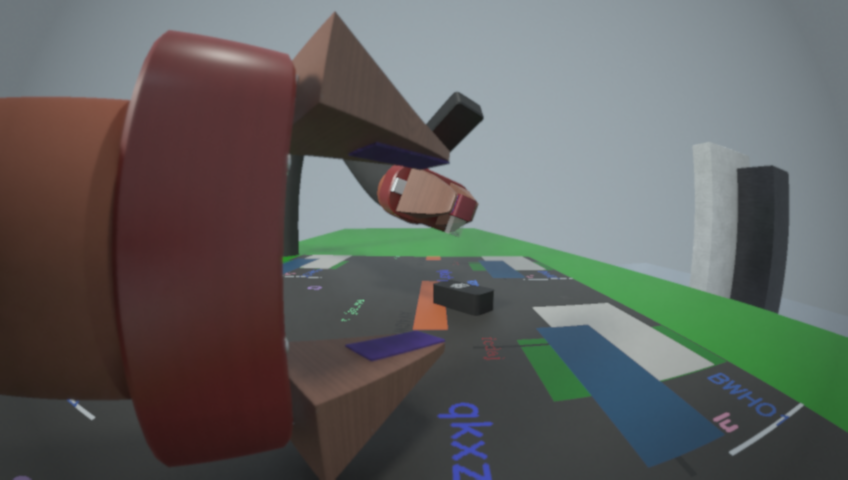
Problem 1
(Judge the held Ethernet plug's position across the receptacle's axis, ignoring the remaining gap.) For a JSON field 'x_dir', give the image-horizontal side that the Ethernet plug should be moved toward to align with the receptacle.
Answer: right

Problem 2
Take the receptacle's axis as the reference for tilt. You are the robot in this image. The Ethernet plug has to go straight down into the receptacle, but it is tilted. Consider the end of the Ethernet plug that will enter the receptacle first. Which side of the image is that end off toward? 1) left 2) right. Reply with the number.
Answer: 1

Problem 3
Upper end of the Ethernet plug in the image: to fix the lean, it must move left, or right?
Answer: left
